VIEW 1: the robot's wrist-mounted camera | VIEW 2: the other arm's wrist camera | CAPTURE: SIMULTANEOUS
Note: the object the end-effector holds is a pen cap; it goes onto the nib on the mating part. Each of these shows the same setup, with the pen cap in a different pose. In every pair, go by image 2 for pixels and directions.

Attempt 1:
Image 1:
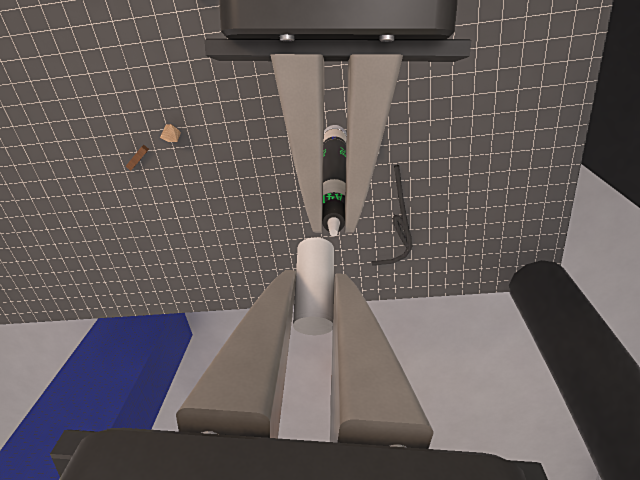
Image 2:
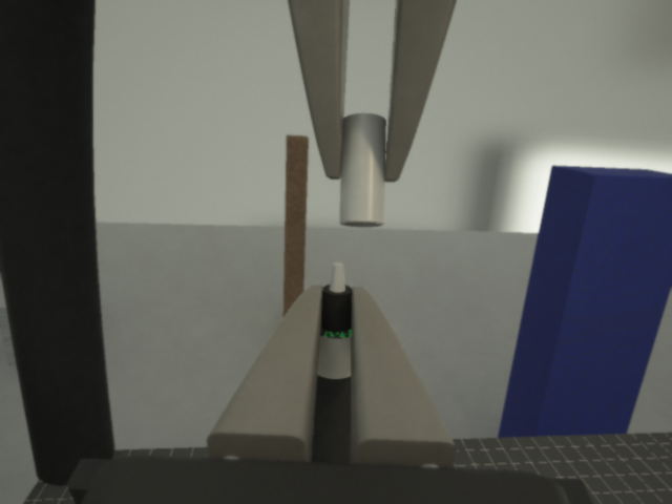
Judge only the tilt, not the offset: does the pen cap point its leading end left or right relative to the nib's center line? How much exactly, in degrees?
Right, 1 degree
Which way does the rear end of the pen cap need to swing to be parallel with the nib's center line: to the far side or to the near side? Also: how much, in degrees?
Near side, 21 degrees
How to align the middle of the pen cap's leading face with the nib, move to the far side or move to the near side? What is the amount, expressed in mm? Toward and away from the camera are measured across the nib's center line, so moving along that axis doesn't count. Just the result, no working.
Far side, 0.7 mm
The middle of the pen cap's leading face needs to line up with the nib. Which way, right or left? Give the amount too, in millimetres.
Left, 6.5 mm
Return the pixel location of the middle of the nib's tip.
(338, 264)
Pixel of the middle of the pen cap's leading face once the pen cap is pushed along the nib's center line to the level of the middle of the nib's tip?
(359, 266)

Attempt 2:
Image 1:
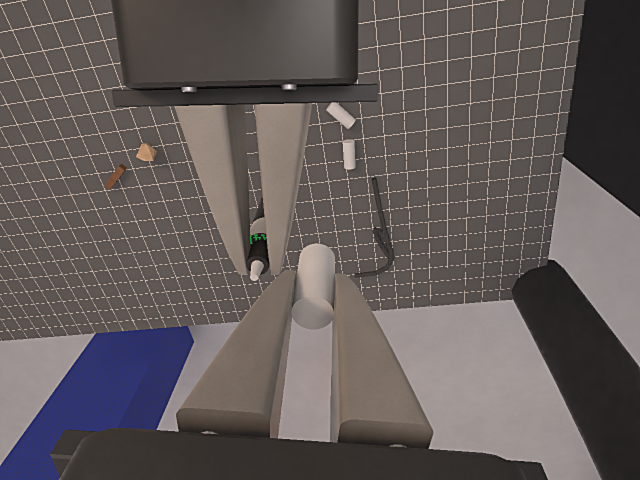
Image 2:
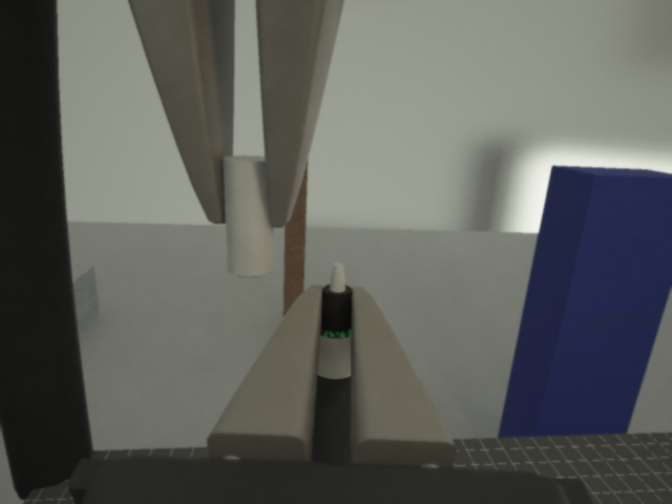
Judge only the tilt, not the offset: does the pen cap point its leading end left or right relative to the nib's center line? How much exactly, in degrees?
0 degrees
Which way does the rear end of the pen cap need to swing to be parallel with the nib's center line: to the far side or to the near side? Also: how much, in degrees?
0 degrees
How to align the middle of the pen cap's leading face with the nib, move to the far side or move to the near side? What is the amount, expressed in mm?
Far side, 6.9 mm
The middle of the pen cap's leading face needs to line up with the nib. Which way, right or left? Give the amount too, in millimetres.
Right, 26.0 mm
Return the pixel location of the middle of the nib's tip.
(338, 264)
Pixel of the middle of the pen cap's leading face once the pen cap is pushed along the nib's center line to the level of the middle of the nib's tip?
(251, 271)

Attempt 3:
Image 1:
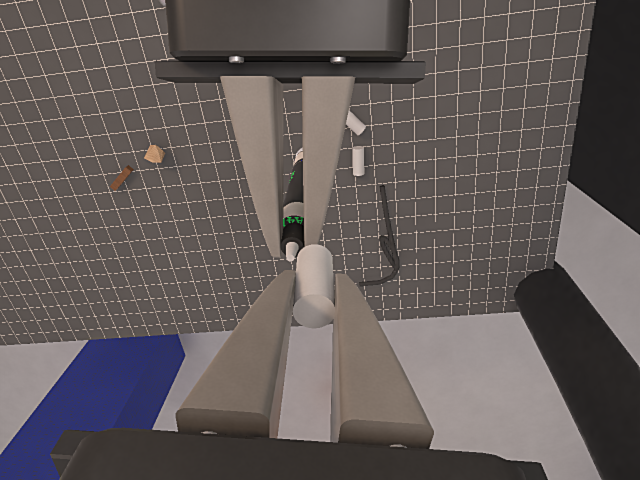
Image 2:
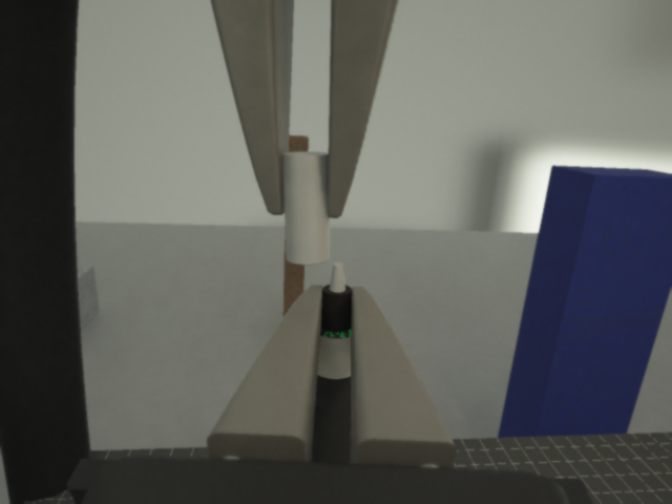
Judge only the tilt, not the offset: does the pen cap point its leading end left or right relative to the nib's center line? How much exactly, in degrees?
Right, 2 degrees
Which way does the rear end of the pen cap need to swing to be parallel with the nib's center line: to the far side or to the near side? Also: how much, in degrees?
0 degrees
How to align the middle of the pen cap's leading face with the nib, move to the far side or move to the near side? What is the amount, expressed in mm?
Far side, 0.3 mm
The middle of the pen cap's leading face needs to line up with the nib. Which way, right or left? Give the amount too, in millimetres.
Right, 9.4 mm
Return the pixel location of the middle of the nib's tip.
(338, 264)
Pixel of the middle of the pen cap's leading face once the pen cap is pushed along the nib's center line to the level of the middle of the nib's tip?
(307, 263)

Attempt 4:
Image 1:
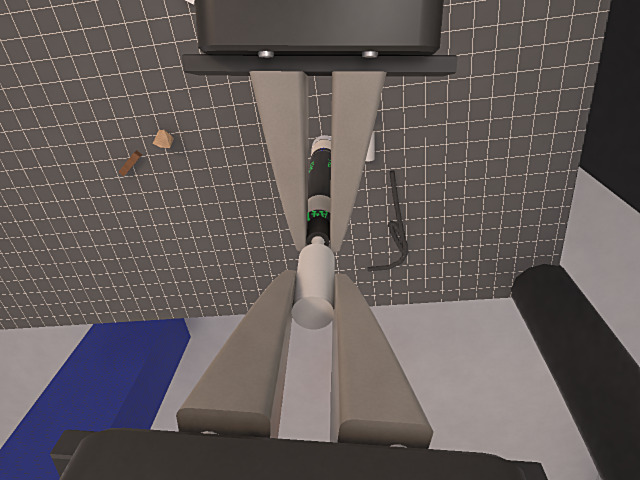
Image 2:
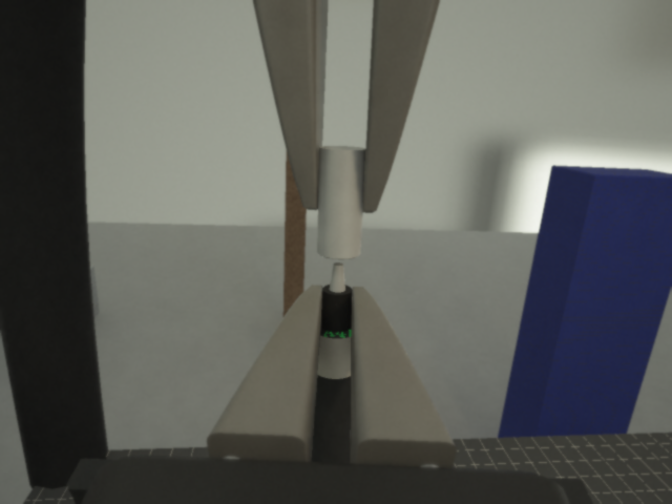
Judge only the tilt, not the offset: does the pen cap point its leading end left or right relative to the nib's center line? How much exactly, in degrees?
0 degrees
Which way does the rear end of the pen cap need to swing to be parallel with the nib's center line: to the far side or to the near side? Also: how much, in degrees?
0 degrees
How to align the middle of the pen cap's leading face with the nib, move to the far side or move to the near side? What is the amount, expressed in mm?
0.0 mm
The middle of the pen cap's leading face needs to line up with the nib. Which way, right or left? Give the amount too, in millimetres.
0.0 mm
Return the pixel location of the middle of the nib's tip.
(338, 264)
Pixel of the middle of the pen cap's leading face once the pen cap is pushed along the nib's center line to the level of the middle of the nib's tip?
(338, 264)

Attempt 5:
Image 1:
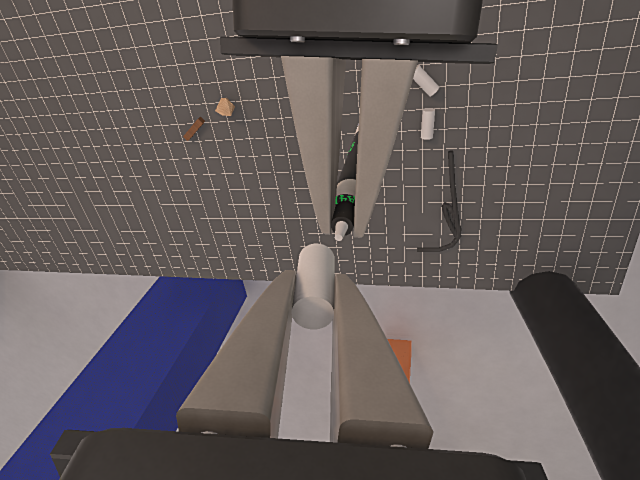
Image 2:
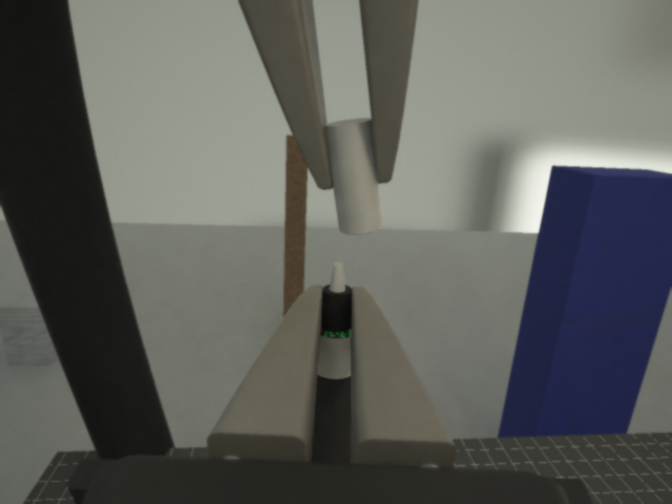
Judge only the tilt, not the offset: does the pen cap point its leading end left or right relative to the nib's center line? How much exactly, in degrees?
Right, 9 degrees
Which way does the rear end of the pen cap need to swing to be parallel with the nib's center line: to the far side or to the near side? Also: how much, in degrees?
Far side, 4 degrees
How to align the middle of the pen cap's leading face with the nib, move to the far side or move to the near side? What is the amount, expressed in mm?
Near side, 2.7 mm
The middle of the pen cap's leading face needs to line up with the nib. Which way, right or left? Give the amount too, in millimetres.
Left, 6.3 mm
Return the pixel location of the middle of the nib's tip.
(338, 264)
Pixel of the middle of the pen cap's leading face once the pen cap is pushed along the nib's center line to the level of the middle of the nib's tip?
(358, 262)

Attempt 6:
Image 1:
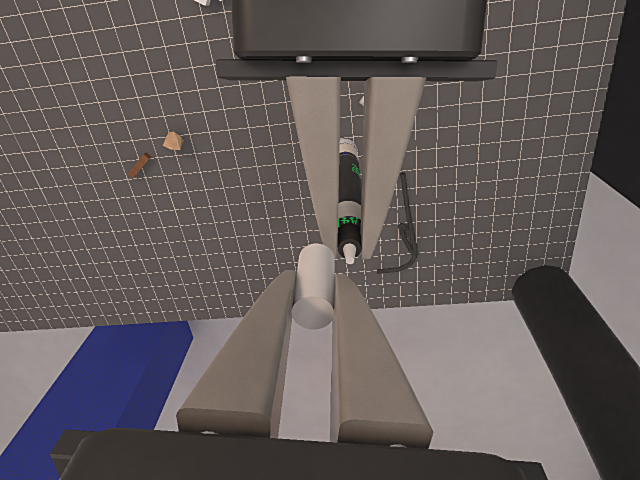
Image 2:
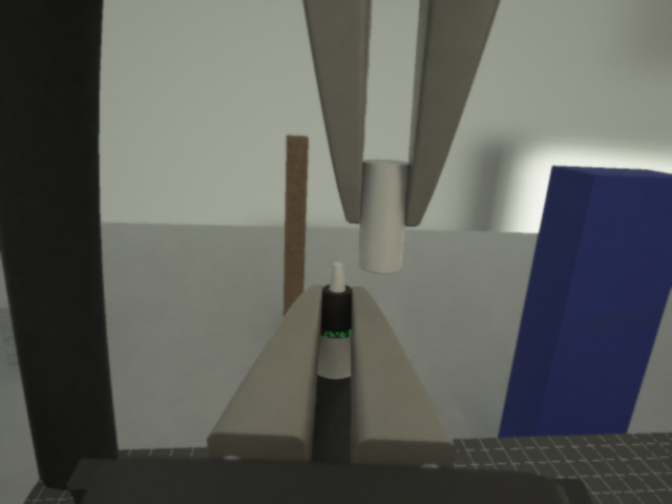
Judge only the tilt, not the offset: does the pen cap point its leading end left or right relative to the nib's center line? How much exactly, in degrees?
0 degrees
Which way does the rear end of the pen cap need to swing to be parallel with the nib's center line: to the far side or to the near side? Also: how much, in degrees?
0 degrees
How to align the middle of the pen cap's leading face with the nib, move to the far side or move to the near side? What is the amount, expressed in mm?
Far side, 0.5 mm
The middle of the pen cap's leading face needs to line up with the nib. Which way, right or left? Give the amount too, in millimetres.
Left, 12.6 mm
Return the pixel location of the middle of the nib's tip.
(338, 264)
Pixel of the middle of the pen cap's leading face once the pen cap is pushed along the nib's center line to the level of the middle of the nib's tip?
(379, 267)
